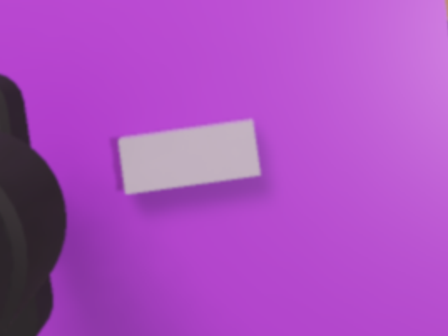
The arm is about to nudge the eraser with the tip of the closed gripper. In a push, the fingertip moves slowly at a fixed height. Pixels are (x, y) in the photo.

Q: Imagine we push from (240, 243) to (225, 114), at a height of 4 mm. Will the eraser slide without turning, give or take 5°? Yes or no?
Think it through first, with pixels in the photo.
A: In the photo, it goes mostly up.
The center of mass is at (190, 155).
The push's line passes right of the center of mass.
Pushing up, right of the center of mass, turns it counterclockwise.
Answer: No
